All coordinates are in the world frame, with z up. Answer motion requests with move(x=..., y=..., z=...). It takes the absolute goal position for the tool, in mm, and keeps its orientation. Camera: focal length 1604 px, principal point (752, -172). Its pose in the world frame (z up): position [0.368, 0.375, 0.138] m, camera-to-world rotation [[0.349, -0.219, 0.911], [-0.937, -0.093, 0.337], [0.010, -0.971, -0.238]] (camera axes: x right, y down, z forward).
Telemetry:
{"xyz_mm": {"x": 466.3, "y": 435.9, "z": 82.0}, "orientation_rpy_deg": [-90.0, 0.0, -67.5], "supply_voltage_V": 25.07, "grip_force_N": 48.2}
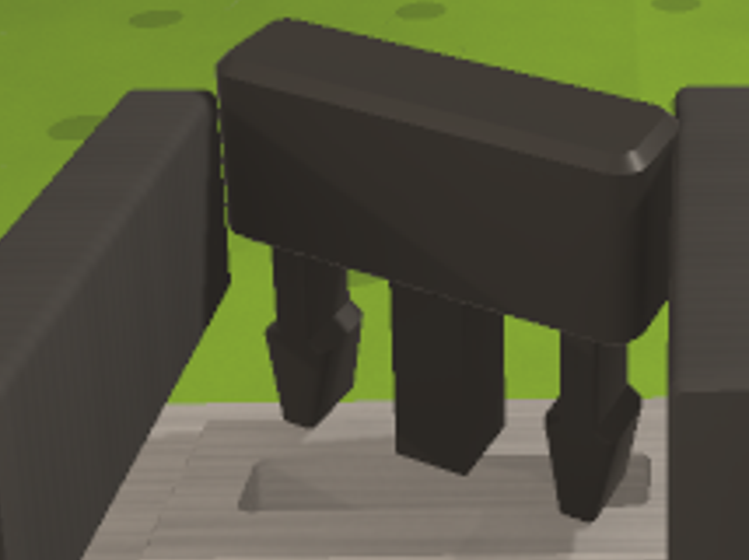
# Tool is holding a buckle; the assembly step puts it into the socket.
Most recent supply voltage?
25.07 V
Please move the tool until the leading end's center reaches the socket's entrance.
move(x=464.3, y=435.1, z=80.2)
